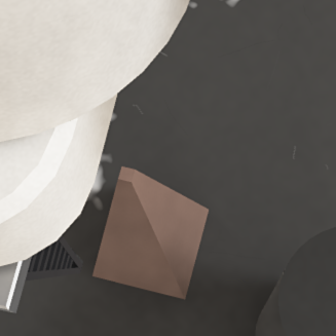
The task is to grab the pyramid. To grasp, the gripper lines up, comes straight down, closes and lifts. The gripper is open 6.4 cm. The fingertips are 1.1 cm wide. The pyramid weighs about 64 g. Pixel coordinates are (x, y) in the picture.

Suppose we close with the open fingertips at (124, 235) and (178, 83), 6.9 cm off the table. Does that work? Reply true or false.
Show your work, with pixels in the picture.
Way in: clear.
The fingers overlap it by 2.6 cm from their tips.
Width at the pads: 1.8 cm
Once gripped, the pads press on it about 10° from head-on.
Weight: about 64 g
Center of mass: (146, 227), 0.1 cm horizontally from the middle of where it's gripped
The pads can hold that.
Answer: true
